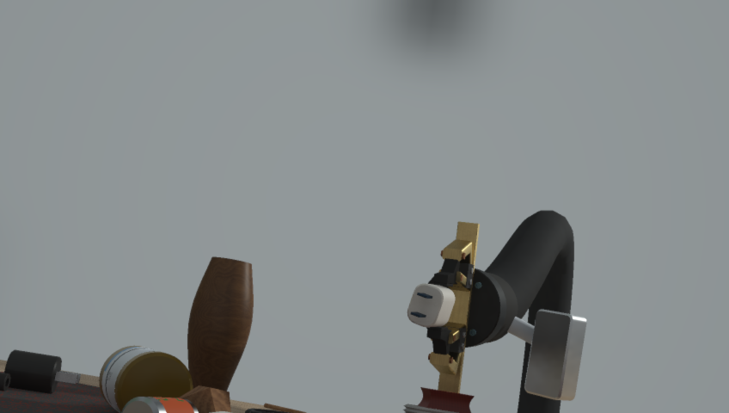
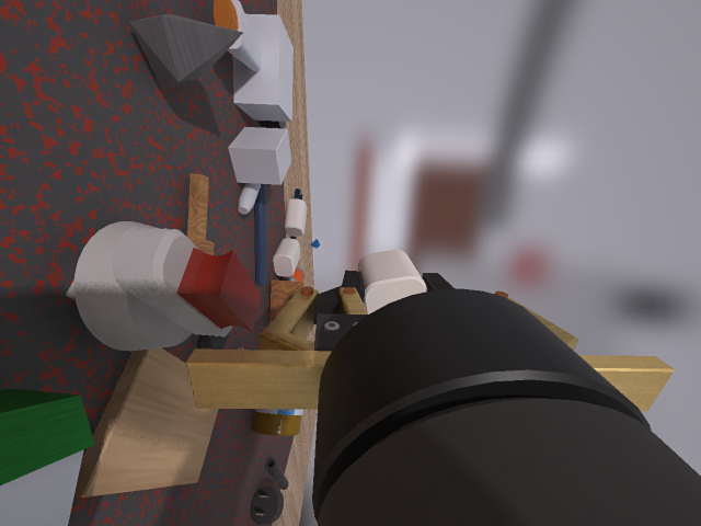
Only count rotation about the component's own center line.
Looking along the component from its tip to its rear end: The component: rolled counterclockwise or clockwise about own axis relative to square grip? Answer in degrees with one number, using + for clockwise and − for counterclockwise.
12

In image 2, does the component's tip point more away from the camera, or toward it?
away

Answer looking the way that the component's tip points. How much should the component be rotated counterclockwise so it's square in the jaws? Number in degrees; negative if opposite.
-12

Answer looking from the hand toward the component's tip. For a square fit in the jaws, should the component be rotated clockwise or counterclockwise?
clockwise

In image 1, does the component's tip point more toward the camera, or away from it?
toward
